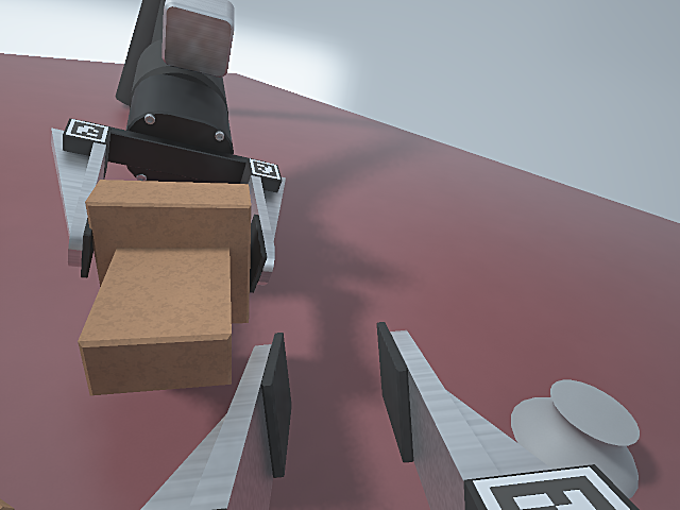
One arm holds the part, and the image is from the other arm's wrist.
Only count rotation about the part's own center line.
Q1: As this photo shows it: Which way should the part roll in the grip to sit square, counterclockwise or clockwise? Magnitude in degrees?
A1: clockwise, 12°
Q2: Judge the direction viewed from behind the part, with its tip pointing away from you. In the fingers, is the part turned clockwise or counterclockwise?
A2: clockwise
